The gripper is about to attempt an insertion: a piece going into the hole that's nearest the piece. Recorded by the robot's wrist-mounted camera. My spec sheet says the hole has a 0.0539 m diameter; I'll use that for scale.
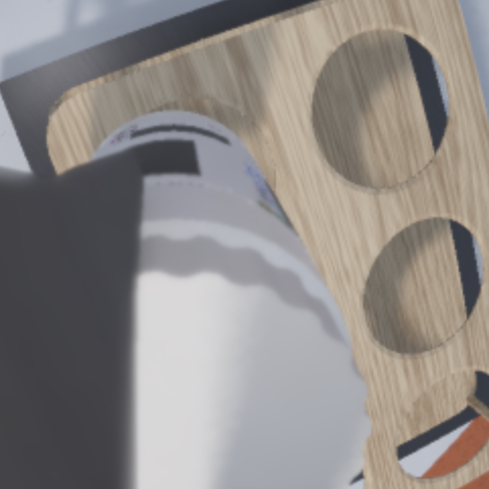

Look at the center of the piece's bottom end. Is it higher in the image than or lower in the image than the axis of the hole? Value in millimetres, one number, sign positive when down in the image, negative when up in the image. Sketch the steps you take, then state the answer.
Leading end at (172, 199), hole at (194, 185)
Gap along the axis ≈ 15.3 mm
Pushed straight in, it lands at (163, 188)
Its miss has a component of 1.6 px down in the image
Scale that way ≈ 3.19 px/mm
Offset = 1.6 / 3.19 = 0.5 mm
Answer: 0.5
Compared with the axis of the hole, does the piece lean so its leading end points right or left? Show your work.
Leading end at (172, 199)
50 mm back along its center line: (173, 265)
If it were straight, that would be at (215, 249)
The difference has a component of 40.6 px left
At about 4.68 px/mm, that's 40.6 / 4.68 = 8.7 mm
Its tail end leans asin(8.7 / 50) = 10° that way, so its leading end points right
Answer: right
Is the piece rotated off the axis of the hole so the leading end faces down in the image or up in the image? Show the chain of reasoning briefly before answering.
Leading end at (172, 199)
50 mm back along its center line: (173, 265)
If it were straight, that would be at (215, 249)
The difference has a component of 14.2 px down in the image
At about 4.55 px/mm, that's 14.2 / 4.55 = 3.1 mm
Its tail end leans asin(3.1 / 50) = 4° that way, so its leading end points up in the image
Answer: up
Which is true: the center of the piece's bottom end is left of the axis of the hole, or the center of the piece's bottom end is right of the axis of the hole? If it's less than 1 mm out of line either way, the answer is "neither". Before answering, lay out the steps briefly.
Leading end at (172, 199), hole at (194, 185)
Gap along the axis ≈ 15.3 mm
Pushed straight in, it lands at (163, 188)
Its miss has a component of 30.5 px left
Scale that way ≈ 3.2 px/mm
Offset = 30.5 / 3.2 = 9.5 mm
Answer: left
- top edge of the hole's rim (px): (194, 98)
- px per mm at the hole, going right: 3.2
